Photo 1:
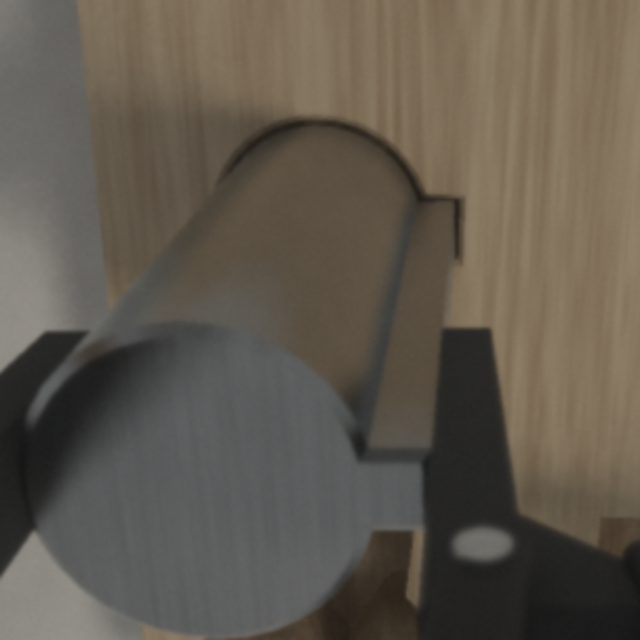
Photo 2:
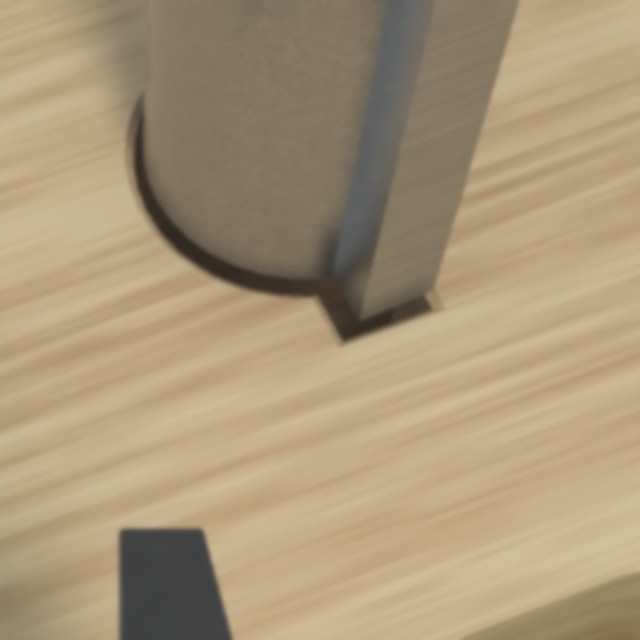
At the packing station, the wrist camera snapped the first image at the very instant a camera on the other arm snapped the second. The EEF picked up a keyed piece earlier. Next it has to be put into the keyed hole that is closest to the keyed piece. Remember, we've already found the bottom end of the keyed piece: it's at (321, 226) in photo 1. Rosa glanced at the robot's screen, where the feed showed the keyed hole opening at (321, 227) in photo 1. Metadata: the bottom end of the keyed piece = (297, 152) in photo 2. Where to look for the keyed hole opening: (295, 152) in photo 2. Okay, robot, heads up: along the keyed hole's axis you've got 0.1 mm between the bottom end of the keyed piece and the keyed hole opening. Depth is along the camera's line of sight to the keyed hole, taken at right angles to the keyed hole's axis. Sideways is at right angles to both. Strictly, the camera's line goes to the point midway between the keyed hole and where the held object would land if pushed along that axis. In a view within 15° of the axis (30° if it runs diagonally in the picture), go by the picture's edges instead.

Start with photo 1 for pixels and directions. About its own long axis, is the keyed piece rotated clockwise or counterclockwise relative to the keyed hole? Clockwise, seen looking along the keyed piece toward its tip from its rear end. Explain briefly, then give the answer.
Across its tip, its midline runs from (212, 227) to (431, 225)
Matched to the keyed hole, that would run from (211, 223) to (431, 229)
So it's rolled about 2° counterclockwise
=> counterclockwise

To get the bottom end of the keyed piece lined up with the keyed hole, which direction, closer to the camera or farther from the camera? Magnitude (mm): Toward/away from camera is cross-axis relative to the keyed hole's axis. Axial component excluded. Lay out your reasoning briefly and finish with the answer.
Photo 1: tip at (321, 226), keyed hole at (321, 227)
Photo 2: tip at (297, 152), keyed hole at (295, 152)
Let g be the gap along the axis, d the offset away from photo 1's camera, and s the offset to the right in photo 1
s ≈ 0.1 mm
In photo 1 it looks -0.1 mm out along the axis: 0.3 g + 0.95 d = -0.1
In photo 2 it looks 0.1 mm out along the axis: 0.61 g - 0.09 d - 0.79 s = 0.1
Solving: g = 0.3 mm, d = -0.2 mm
=> farther, 0.2 mm

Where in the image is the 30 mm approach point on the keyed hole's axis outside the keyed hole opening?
(297, 277)

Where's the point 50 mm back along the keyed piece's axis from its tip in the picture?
(277, 320)

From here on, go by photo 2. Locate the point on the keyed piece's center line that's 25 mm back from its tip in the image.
(320, 9)

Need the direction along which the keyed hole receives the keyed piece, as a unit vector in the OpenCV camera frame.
[0.02, 0.39, 0.92]

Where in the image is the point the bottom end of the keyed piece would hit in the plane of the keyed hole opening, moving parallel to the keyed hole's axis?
(297, 153)

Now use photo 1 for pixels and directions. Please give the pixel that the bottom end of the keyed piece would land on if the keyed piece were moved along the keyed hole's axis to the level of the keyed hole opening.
(321, 226)

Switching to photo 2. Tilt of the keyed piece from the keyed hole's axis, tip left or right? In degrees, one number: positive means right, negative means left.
0
